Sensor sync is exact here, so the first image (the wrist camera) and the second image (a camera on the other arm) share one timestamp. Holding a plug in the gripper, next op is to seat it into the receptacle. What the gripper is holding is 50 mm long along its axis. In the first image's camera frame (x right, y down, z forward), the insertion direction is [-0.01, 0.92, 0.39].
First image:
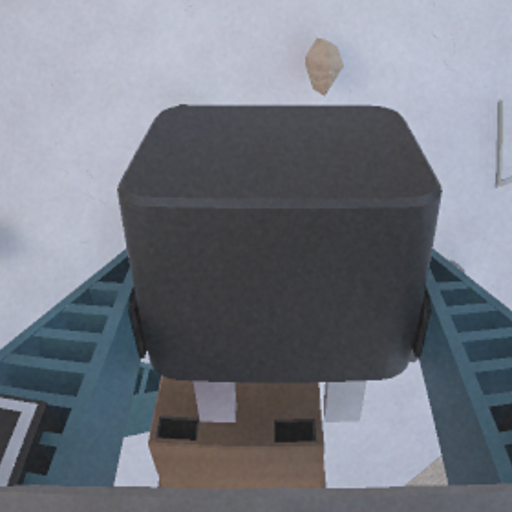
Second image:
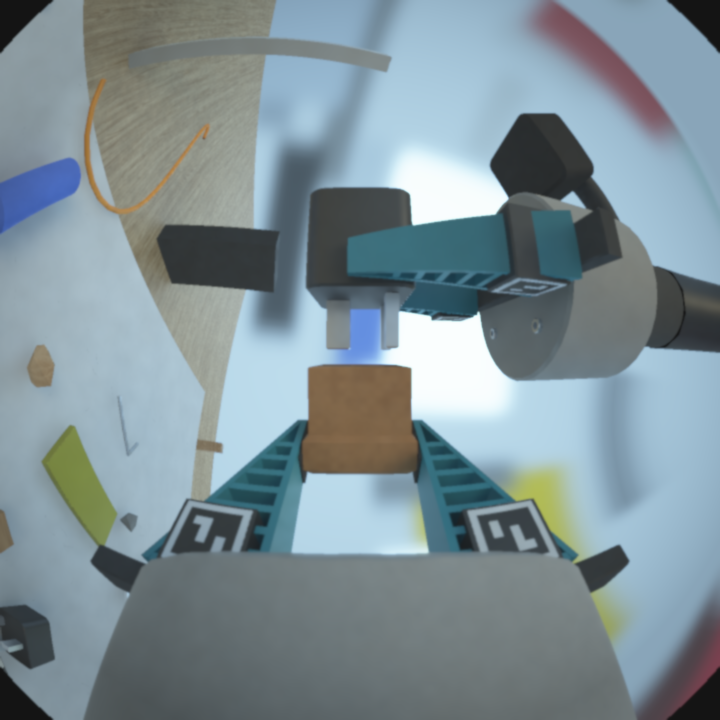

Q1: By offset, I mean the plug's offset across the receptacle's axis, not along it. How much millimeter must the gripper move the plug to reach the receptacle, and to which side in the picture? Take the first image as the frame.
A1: 8.2 mm to the left
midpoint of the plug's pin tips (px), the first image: (279, 377)
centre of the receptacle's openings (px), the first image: (238, 392)
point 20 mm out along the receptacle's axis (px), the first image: (232, 322)
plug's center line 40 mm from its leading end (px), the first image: (279, 201)
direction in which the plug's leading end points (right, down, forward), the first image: [-0.01, 0.92, 0.39]
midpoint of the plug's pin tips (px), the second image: (360, 349)
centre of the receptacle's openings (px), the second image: (360, 365)
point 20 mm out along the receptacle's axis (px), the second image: (360, 301)
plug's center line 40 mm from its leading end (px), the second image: (360, 238)
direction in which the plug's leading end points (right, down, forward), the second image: [0.00, 1.00, 0.01]
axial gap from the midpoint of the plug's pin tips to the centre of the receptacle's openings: 5.1 mm
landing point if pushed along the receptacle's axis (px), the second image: (360, 364)
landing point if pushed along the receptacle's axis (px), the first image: (279, 393)

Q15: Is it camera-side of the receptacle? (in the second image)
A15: No.

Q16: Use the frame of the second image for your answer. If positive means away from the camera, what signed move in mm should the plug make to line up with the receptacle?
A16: -8.3 mm
